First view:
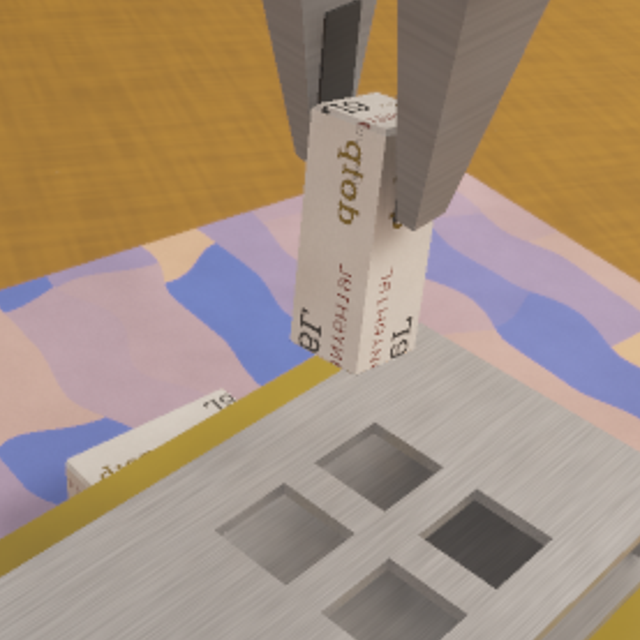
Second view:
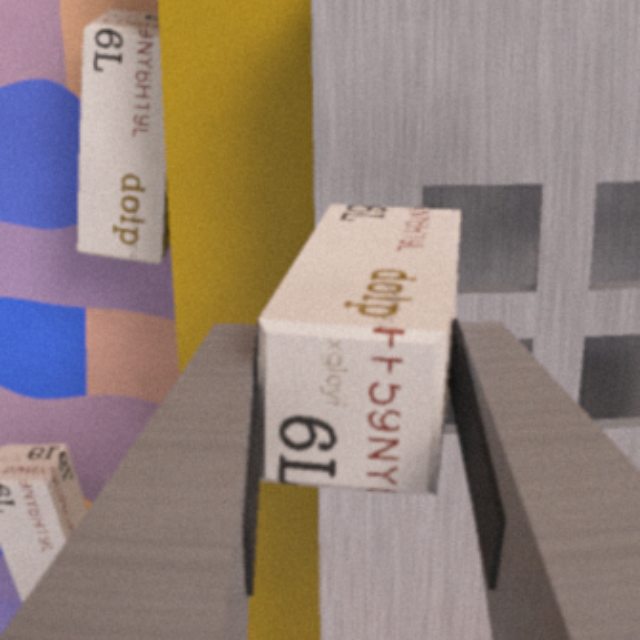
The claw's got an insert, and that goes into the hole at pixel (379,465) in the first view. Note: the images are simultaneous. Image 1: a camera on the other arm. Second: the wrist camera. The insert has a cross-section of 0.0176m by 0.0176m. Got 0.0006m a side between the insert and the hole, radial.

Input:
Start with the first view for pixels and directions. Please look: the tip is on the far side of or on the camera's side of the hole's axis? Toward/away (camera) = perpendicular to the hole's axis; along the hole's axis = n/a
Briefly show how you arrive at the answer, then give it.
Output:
The first view: tip at (351, 348), hole at (379, 465)
The second view: tip at (393, 267), hole at (481, 240)
Let g be the gap along the axis, d the offset away from the first view's camera, and s the offset to the right in the first view
s ≈ -8.7 mm
In the first view it looks 22.1 mm out along the axis: 0.74 g + 0.67 d + 0.02 s = 22.1
In the second view it looks 0.9 mm out along the axis: 0.4 g - 0.85 d - 0.35 s = 0.9
Solving: g = 19.5 mm, d = 11.7 mm
=> far side

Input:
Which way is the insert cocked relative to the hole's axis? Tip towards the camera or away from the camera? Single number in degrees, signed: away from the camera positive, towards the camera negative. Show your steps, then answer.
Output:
If it were straight, the insert would be seen about 53° from end-on
It's seen about 62° from end-on
Its back end leans 62 - 53 = 9° away from the camera, so its tip points towards the camera
=> -9

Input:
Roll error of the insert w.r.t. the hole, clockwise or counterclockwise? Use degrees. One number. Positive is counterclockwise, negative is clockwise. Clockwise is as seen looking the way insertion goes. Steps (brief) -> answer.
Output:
Across its tip, its midline runs from (323, 333) to (381, 364)
Matched to the hole, that would run from (322, 334) to (381, 363)
So it's rolled about 1° clockwise
=> -1
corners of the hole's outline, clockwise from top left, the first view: (314, 462), (375, 422), (444, 467), (384, 511)
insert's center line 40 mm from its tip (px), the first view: (375, 156)
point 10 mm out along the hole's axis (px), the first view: (385, 428)
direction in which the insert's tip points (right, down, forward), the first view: [-0.12, 0.86, 0.49]
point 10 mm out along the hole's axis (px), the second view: (487, 266)
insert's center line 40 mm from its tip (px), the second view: (359, 379)
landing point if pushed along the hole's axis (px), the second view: (392, 215)
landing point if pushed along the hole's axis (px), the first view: (342, 422)
